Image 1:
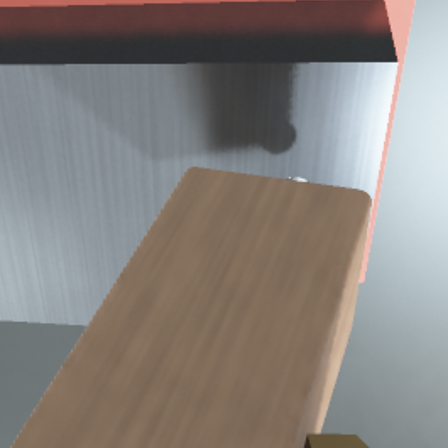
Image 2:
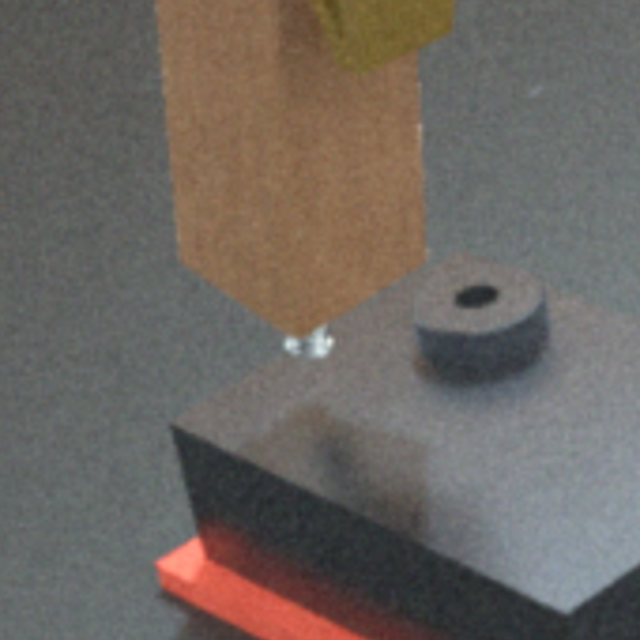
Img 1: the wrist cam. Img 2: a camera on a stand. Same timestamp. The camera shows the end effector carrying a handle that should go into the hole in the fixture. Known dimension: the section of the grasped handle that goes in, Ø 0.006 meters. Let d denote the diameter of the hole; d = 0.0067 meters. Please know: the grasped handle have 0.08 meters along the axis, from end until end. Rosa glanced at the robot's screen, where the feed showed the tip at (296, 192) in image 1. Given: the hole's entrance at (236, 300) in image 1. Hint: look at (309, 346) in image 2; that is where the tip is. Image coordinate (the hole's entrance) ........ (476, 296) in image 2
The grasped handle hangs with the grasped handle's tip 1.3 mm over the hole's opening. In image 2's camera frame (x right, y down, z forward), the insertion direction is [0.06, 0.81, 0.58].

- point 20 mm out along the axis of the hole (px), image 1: (229, 382)
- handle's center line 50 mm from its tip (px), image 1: (192, 427)
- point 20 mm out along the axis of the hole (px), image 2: (453, 177)
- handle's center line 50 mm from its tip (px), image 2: (290, 66)
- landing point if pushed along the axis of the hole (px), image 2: (311, 354)
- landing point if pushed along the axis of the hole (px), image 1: (296, 187)

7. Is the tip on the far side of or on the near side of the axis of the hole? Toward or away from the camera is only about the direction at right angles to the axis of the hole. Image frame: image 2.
near side

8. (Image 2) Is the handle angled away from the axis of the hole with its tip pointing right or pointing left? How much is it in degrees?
left, 7 degrees

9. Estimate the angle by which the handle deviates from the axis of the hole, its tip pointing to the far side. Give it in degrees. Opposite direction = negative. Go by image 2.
+11
